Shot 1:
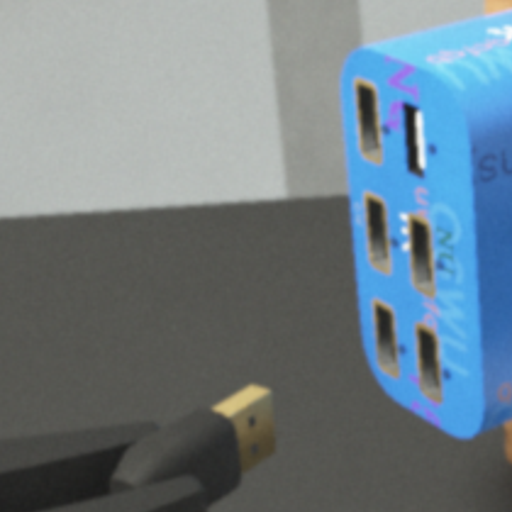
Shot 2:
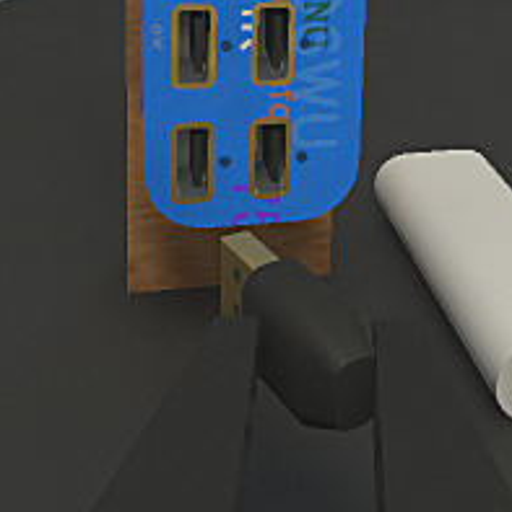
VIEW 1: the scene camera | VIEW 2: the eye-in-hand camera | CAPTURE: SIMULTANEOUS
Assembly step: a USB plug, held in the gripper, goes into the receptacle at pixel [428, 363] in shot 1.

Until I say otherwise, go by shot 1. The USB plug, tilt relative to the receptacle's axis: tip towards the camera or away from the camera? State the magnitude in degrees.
away, 18°
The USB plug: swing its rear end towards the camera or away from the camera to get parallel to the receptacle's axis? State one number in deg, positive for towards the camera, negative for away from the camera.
-18
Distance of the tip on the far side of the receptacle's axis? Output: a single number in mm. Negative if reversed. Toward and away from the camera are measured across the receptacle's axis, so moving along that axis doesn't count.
10.0
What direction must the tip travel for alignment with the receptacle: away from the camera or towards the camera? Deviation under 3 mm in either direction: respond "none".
towards
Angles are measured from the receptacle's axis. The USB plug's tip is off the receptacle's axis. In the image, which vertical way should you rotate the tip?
Down
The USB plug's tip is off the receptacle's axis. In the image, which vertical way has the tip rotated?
Up
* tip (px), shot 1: [264, 418]
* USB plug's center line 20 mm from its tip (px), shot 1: [185, 467]
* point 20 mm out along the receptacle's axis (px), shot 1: [333, 400]
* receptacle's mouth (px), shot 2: [270, 158]
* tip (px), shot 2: [233, 271]
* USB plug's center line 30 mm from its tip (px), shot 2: [340, 377]
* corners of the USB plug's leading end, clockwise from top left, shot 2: [219, 236], [248, 229], [247, 305], [219, 313]
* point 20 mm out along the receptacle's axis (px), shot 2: [288, 213]
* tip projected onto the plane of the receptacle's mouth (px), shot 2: [216, 184]
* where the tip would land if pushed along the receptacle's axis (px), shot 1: [400, 366]
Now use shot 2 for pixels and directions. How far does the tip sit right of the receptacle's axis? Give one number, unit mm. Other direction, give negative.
-10.0
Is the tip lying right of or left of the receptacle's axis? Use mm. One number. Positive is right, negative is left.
-10.0
